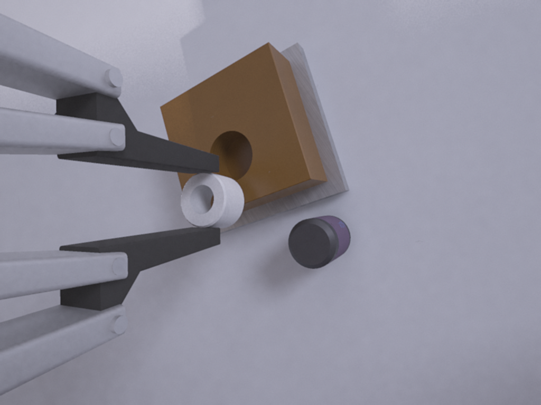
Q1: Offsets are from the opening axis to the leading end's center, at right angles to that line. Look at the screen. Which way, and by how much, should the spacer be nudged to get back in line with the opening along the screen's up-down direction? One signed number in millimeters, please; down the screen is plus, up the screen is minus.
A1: -21 mm
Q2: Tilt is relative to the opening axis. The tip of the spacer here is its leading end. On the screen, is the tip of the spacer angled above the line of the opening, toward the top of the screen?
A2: No
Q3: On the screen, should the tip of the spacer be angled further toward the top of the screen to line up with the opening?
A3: Yes
